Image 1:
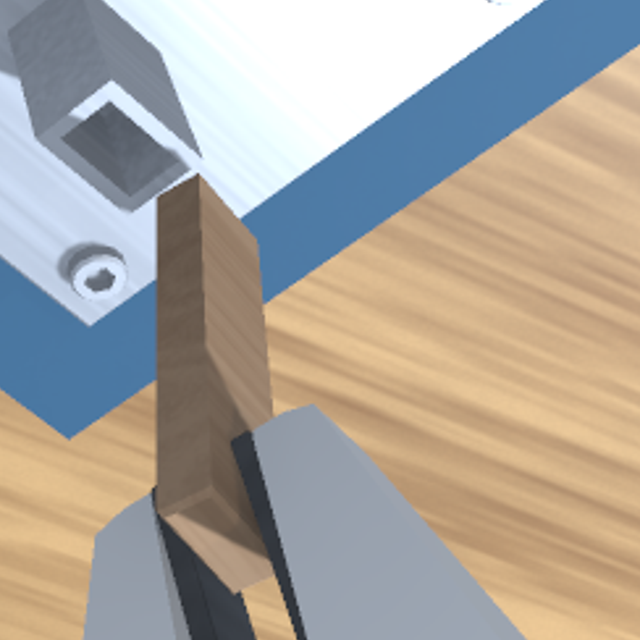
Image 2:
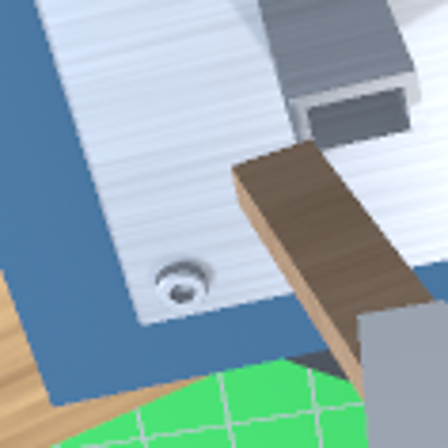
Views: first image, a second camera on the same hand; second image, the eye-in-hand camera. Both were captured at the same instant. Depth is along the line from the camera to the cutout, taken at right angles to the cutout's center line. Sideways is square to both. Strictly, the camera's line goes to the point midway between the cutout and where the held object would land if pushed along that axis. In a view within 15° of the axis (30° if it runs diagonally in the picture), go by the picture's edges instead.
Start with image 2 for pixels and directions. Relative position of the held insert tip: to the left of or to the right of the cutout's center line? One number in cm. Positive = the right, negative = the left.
-0.82
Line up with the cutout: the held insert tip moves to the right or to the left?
right
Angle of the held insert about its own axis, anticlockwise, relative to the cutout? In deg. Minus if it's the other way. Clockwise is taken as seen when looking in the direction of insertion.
-3
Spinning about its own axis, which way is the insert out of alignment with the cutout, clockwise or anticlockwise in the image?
It's out clockwise.
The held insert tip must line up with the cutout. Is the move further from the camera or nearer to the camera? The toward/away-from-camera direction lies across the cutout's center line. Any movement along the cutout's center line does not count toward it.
nearer
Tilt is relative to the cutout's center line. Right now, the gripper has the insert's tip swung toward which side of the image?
Left
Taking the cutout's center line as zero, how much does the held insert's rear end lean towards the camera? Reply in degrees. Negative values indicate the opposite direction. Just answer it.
6
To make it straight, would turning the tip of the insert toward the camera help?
Yes
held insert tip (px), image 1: (206, 215)
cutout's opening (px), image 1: (120, 149)
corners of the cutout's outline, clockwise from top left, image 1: (60, 138), (109, 100), (179, 160), (130, 197)
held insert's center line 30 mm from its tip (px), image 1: (220, 513)
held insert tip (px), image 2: (273, 169)
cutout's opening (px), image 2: (359, 119)
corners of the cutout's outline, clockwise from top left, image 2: (305, 108), (403, 86), (411, 130), (315, 151)
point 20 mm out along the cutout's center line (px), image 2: (424, 301)
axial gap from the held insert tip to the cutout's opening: 0.22 cm
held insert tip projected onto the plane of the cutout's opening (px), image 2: (268, 152)
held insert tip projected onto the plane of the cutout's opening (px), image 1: (199, 196)
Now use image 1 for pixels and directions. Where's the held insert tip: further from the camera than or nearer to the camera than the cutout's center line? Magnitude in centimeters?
further, 0.69 cm
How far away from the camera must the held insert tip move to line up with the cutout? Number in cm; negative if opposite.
-0.69
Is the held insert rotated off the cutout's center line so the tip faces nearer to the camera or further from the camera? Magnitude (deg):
further, 9°
